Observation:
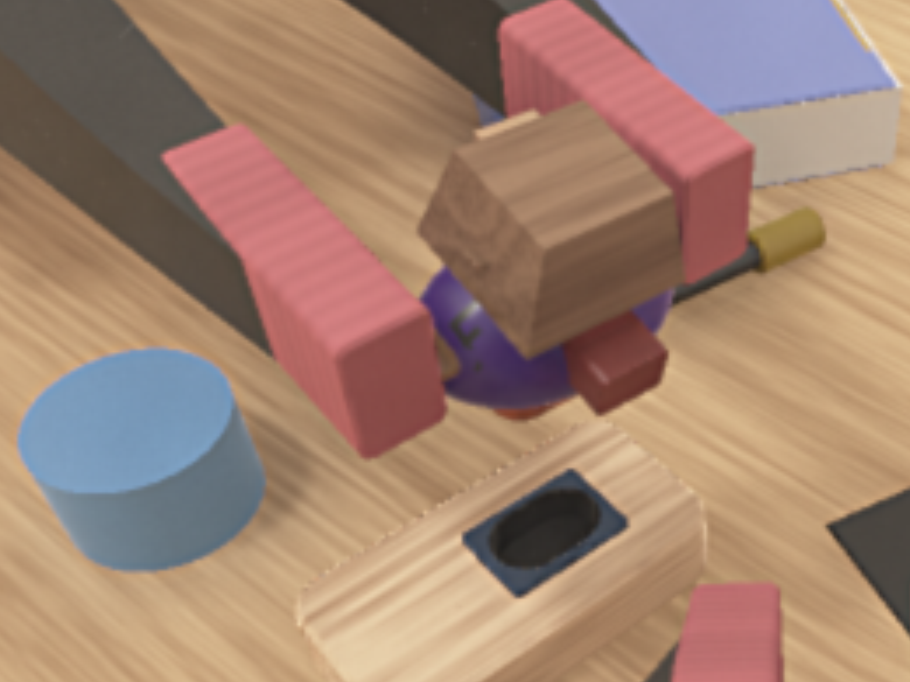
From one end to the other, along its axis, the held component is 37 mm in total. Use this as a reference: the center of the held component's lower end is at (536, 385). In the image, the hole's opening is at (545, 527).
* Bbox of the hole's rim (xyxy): [491, 488, 598, 567]
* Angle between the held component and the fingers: 99 degrees
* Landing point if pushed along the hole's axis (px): (559, 535)
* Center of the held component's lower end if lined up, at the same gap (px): (520, 376)
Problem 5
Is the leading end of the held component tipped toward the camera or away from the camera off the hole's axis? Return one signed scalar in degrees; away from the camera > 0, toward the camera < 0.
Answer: +10
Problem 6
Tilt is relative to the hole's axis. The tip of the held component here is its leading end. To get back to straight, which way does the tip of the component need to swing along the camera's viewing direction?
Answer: Toward the camera
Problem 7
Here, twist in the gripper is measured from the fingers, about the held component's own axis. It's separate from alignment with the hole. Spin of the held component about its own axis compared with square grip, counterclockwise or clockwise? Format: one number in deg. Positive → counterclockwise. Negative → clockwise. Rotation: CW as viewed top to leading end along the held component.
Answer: 0
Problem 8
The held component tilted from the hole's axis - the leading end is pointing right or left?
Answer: Left
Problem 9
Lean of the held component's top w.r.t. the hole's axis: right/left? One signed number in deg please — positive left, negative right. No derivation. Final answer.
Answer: -10
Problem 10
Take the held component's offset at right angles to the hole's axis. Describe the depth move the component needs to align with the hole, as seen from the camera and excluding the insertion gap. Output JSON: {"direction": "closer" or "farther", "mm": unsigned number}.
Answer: {"direction": "farther", "mm": 2.1}
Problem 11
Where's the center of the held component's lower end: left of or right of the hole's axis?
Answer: Right
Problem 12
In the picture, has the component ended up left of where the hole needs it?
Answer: No
